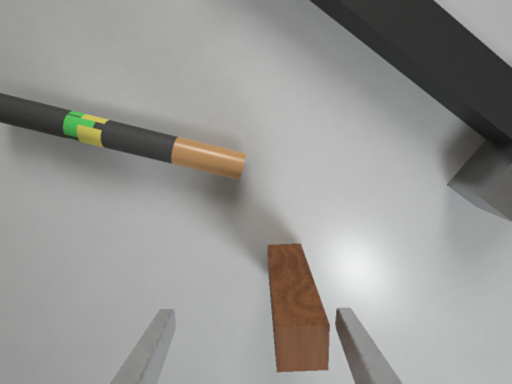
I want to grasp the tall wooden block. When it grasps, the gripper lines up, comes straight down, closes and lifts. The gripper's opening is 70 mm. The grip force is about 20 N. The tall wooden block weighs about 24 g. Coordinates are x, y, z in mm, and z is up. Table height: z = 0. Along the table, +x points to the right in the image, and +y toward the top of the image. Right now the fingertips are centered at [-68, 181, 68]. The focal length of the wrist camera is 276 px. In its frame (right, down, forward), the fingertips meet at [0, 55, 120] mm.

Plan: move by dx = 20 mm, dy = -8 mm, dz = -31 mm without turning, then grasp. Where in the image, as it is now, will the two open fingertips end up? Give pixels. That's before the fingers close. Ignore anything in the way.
[227, 289] and [354, 289]

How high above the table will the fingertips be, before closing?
37 mm

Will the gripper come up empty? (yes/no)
no

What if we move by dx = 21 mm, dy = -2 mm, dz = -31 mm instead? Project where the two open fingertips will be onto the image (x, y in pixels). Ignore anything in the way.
[230, 279] and [358, 278]
